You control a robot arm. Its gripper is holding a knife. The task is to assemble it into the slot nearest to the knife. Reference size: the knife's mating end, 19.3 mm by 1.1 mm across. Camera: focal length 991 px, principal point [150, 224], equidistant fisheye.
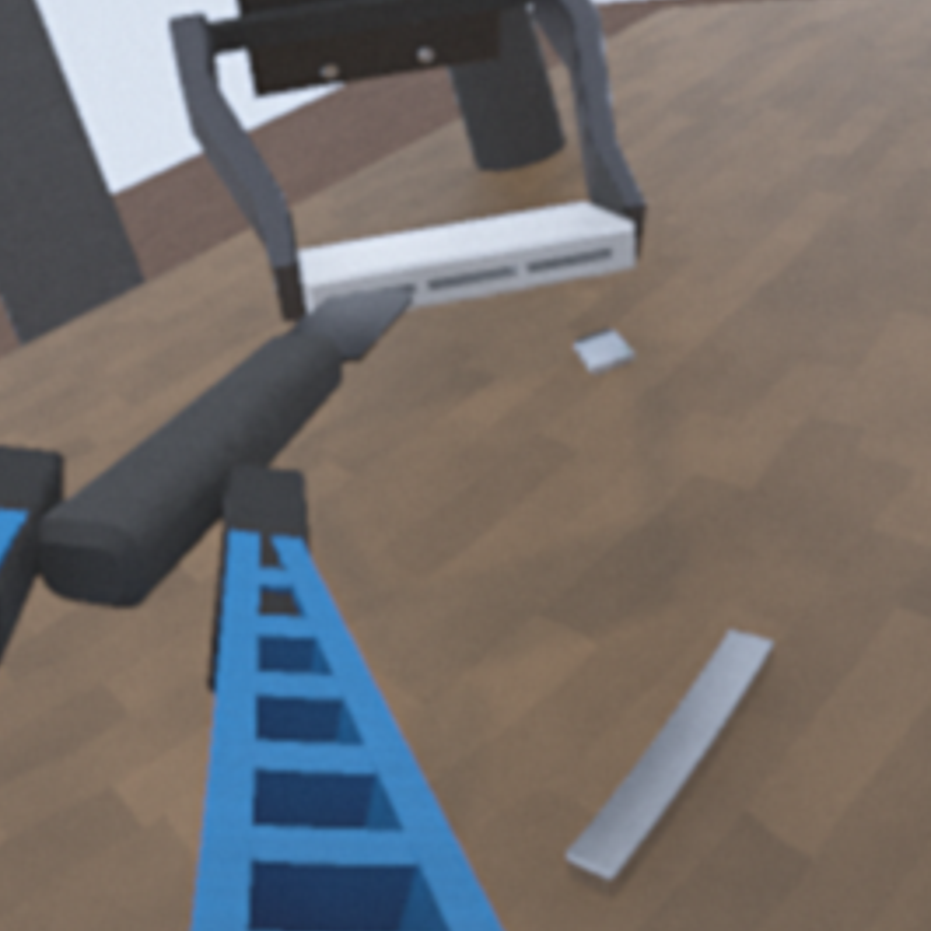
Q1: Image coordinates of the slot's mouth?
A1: [372, 295]
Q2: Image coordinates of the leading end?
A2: [377, 291]
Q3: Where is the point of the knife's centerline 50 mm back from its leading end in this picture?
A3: [303, 363]
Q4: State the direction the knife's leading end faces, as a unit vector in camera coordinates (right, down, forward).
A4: [0.45, -0.18, 0.87]
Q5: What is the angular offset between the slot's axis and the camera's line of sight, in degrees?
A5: 14 degrees
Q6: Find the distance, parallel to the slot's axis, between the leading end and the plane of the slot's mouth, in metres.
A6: Hard to tell from nearly end-on: roughly 0.000 to 0.022 m. A look from the side would settle it.
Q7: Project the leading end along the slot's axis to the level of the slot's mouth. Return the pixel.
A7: [374, 285]
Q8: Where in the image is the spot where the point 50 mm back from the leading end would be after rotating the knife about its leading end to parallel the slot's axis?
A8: [408, 356]
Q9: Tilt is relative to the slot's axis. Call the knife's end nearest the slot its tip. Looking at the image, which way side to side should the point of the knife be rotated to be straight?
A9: Left
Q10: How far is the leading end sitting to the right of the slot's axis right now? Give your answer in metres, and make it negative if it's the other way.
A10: 0.000
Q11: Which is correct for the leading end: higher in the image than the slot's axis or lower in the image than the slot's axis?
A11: higher
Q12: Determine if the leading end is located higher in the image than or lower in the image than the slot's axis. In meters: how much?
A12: higher, 0.002 m
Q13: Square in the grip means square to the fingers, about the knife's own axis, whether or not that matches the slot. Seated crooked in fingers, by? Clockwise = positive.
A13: -12°
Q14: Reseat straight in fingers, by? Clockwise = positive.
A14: +12°
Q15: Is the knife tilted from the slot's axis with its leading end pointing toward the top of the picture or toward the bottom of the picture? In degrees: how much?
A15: up, 3 degrees
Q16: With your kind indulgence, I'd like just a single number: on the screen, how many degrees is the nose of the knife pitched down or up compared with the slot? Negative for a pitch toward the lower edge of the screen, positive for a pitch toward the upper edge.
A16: +3°
